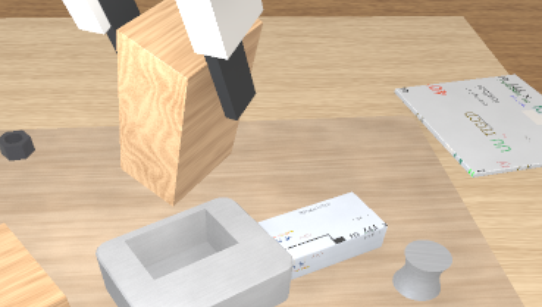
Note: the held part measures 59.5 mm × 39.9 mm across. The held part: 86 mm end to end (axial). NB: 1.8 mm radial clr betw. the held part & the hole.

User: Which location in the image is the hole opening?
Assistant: (181, 241)

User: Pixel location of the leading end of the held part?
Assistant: (178, 160)

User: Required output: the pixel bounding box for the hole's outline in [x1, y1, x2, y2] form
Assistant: [124, 208, 239, 280]

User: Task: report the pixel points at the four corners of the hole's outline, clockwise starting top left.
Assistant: (124, 240), (205, 208), (239, 243), (154, 280)

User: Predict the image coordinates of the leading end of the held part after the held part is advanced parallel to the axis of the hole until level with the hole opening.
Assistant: (184, 219)

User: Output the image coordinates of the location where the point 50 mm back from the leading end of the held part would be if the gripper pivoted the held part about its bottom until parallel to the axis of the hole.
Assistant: (169, 77)

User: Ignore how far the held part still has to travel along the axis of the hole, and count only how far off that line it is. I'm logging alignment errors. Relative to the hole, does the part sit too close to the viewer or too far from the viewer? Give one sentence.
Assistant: It sits too far from the viewer.

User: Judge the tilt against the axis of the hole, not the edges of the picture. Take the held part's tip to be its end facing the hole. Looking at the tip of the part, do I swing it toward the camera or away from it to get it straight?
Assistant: Toward

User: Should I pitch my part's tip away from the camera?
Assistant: No.

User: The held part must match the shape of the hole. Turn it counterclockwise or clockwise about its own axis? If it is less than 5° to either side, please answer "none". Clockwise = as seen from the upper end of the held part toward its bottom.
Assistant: clockwise

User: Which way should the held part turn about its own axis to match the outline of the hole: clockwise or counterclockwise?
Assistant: clockwise

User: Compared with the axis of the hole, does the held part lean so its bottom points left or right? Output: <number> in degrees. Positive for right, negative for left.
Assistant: -8.8

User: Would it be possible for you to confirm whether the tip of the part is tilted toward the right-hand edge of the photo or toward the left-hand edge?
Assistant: It is tilted toward the left-hand edge.

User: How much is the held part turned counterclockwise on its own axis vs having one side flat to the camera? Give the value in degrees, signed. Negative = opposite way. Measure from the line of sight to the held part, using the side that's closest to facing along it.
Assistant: -33.6
